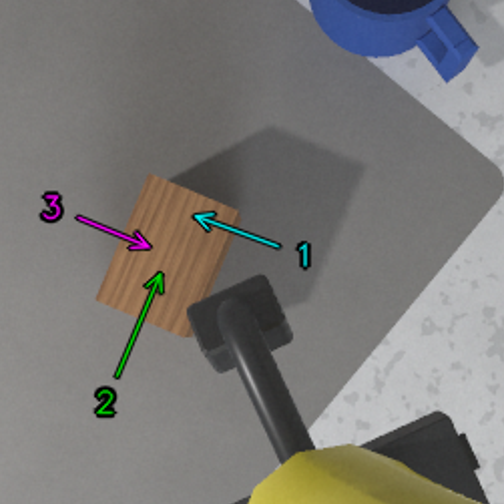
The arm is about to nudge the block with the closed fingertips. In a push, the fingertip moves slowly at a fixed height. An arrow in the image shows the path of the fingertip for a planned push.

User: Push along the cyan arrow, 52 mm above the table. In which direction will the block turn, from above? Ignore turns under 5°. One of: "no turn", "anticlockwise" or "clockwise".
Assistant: anticlockwise
